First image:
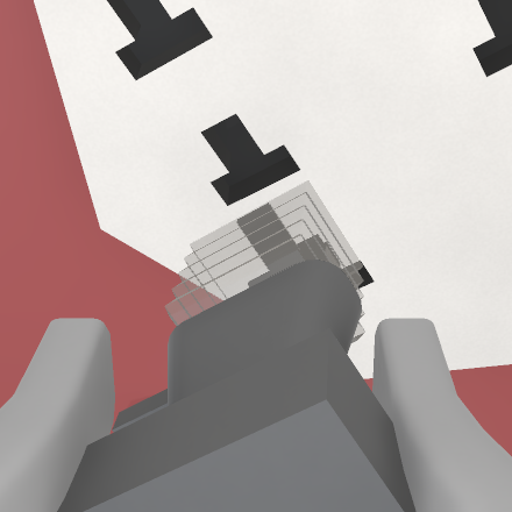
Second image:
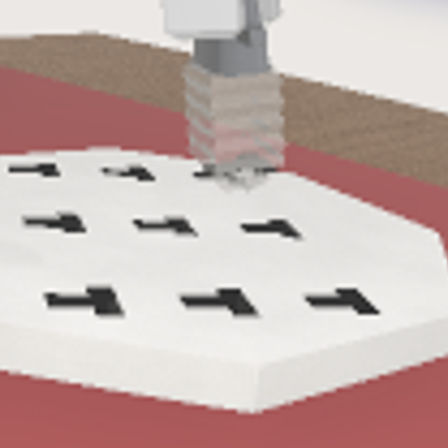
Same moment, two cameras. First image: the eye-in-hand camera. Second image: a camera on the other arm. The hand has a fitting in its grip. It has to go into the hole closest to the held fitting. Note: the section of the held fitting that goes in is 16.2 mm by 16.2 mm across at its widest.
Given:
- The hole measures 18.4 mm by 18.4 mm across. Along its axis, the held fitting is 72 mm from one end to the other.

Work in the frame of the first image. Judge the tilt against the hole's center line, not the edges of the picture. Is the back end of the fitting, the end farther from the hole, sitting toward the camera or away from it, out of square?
Toward the camera
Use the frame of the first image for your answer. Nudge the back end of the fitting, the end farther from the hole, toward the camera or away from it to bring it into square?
Away from it
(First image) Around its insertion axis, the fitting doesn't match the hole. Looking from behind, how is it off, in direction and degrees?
Counter-clockwise by 2°
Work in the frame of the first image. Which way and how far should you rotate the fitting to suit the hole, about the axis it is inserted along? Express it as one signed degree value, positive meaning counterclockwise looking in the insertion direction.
-2°
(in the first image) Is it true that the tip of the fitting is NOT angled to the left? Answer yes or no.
yes
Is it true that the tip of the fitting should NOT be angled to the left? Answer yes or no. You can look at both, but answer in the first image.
no
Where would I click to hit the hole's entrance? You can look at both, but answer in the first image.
(241, 156)
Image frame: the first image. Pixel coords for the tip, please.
(279, 234)
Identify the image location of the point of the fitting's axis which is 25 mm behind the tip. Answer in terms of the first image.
(267, 304)
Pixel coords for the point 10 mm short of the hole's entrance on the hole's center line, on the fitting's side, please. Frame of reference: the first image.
(239, 180)
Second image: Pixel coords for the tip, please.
(237, 188)
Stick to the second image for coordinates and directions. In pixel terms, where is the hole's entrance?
(215, 301)
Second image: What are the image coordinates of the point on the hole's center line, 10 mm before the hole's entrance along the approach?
(220, 265)
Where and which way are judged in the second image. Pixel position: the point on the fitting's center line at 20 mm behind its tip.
(232, 112)
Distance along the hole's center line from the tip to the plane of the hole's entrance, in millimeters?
28.7 mm
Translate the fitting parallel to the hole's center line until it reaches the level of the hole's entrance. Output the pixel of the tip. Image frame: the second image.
(224, 291)
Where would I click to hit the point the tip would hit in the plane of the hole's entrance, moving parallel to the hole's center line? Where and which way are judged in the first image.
(279, 156)
